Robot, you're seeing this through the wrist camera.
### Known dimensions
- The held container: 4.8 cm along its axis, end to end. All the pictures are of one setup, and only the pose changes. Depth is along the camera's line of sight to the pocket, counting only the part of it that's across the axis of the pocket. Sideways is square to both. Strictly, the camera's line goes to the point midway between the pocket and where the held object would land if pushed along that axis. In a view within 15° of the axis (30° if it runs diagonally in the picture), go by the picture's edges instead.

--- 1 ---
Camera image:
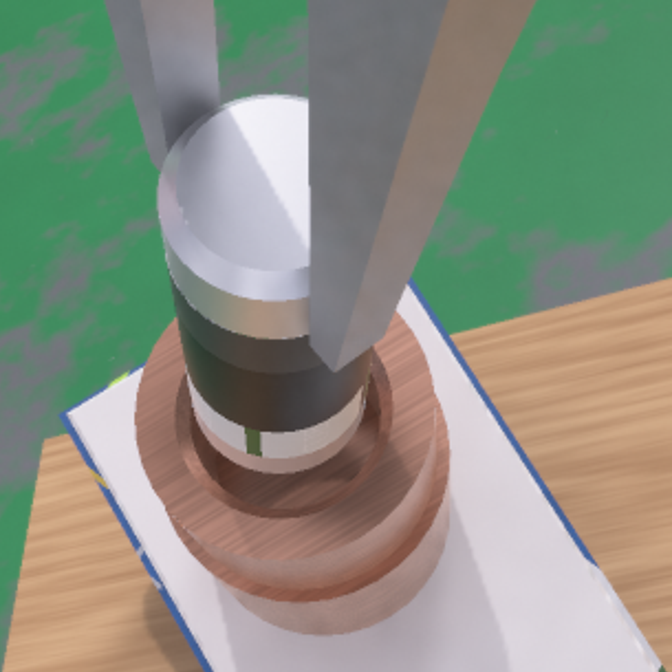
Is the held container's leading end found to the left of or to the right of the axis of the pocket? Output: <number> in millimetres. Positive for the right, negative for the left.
0

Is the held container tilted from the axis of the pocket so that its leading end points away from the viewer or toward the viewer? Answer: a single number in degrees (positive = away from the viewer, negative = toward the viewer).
-3.2

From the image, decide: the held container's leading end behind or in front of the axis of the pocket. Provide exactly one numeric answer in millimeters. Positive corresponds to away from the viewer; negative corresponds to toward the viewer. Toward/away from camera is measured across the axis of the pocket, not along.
0

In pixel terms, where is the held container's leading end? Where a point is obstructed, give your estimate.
x=279, y=398

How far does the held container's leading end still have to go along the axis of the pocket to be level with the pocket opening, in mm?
5 mm

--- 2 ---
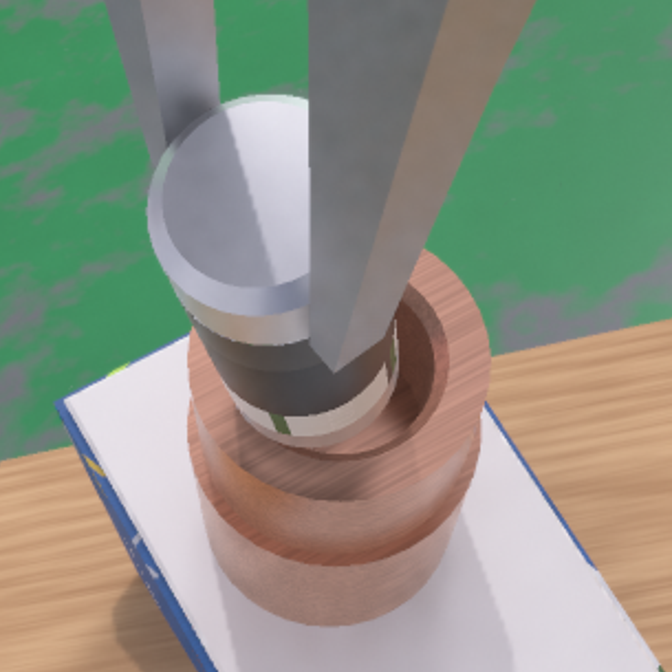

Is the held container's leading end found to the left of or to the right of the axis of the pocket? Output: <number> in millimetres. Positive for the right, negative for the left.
-3

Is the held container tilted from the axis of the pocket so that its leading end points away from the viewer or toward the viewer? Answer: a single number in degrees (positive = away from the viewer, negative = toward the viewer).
6.5

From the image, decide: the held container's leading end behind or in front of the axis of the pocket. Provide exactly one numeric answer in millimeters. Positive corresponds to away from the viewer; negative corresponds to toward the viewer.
-4

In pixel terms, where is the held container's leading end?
x=313, y=368

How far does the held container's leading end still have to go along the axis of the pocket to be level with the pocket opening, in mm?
4 mm

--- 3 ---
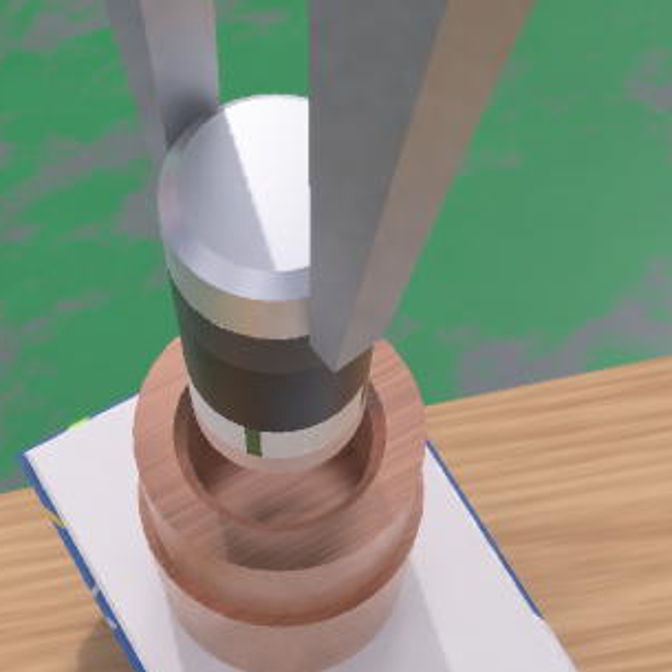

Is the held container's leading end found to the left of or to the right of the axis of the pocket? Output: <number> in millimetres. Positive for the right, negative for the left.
0

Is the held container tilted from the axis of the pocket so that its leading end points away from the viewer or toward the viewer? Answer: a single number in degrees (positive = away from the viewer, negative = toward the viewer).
0.0

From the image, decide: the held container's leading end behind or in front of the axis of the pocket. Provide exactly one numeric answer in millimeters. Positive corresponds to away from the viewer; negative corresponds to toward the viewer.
0

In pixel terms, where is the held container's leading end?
x=279, y=398

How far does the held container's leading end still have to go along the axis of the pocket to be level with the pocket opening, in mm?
11 mm
